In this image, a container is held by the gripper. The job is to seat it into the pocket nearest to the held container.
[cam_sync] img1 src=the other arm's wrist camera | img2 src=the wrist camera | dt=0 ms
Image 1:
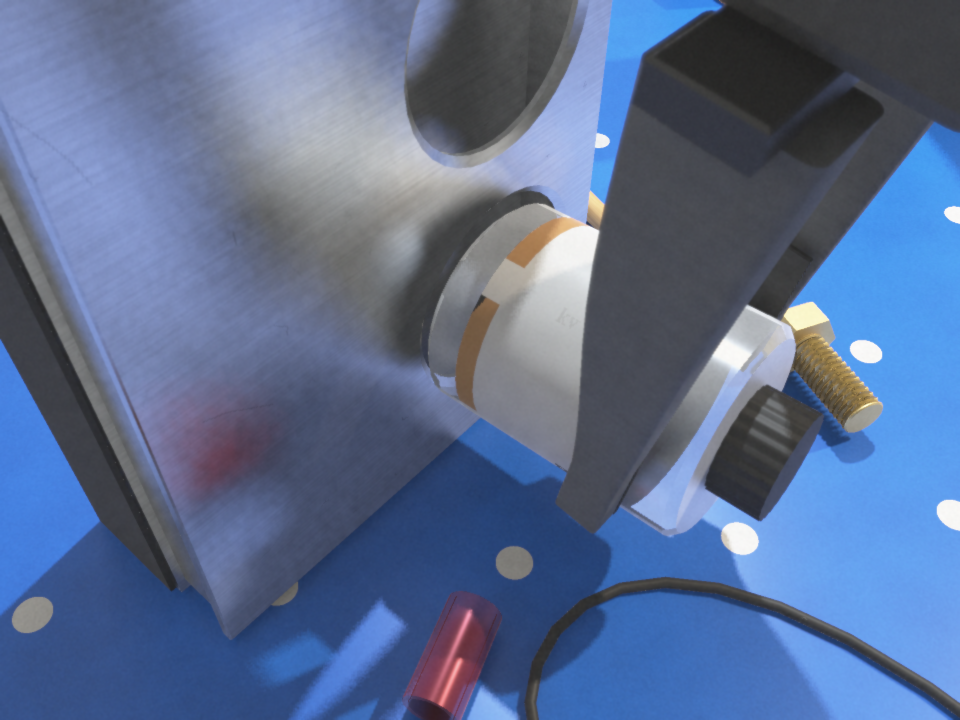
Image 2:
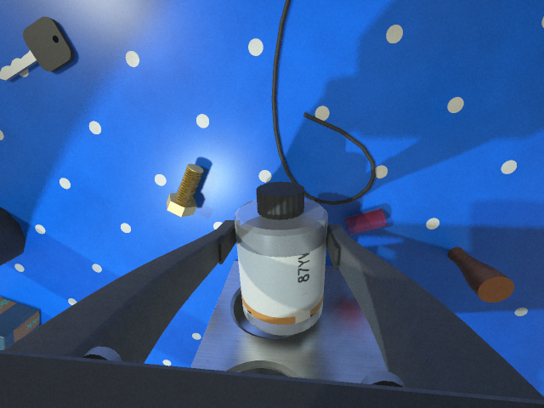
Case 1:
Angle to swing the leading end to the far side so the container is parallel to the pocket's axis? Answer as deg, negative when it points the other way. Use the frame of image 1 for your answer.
0.4

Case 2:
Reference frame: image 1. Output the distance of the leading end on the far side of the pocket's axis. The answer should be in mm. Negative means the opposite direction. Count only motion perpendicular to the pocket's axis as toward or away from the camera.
-8.0

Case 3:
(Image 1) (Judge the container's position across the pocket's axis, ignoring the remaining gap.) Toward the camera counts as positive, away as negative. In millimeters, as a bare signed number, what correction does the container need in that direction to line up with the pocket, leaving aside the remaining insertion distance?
-8.0

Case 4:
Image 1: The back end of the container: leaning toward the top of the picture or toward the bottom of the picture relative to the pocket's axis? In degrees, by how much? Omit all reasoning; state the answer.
Up, 1.7 degrees

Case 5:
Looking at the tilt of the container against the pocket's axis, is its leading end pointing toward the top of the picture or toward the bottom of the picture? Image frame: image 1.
Down
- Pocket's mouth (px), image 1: (497, 289)
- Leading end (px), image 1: (493, 298)
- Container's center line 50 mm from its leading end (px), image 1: (679, 404)
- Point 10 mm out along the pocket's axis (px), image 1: (529, 309)
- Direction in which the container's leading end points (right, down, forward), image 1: [-0.77, -0.47, 0.43]
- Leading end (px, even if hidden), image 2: (282, 303)
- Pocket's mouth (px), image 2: (272, 302)
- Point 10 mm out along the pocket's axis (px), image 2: (272, 290)
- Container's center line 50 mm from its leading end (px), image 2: (281, 232)
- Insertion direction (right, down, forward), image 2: [0.00, 0.93, 0.36]
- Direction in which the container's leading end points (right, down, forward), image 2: [0.03, 0.93, 0.37]
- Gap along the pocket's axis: 4.3 mm
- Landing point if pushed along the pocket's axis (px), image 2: (282, 308)
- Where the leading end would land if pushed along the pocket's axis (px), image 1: (479, 290)
